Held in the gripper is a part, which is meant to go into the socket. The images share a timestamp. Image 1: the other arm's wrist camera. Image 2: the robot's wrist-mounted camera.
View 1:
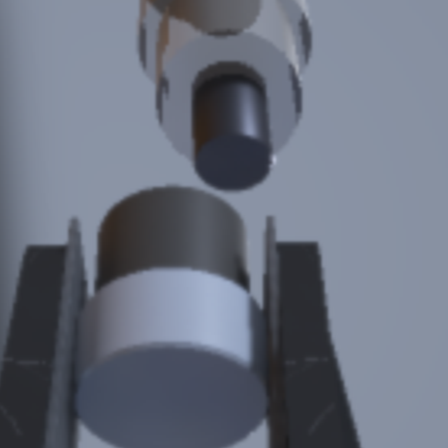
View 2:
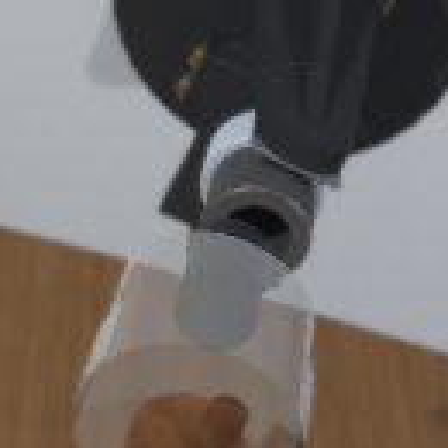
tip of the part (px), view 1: [233, 163]
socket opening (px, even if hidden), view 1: [172, 237]
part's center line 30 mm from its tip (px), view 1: [224, 35]
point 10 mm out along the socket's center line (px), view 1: [172, 179]
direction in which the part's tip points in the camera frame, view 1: [-0.03, 0.71, -0.71]
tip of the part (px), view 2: [230, 249]
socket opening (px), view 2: [255, 236]
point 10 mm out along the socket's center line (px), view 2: [249, 272]
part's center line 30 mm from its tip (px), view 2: [198, 387]
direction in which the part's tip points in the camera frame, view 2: [0.21, -0.67, 0.71]
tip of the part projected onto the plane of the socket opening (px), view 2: [243, 182]
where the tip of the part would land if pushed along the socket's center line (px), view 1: [239, 269]

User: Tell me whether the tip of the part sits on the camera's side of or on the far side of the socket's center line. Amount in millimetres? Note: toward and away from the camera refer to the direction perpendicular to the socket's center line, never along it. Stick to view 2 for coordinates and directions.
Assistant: camera's side, 9.0 mm

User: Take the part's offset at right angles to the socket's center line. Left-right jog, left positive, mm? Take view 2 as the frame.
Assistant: -3.1 mm

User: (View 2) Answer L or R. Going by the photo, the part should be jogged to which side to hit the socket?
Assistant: R

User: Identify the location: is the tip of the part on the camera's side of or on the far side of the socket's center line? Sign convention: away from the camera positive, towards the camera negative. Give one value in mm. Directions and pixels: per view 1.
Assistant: 5.7

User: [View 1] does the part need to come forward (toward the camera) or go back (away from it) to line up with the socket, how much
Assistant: forward, 5.7 mm
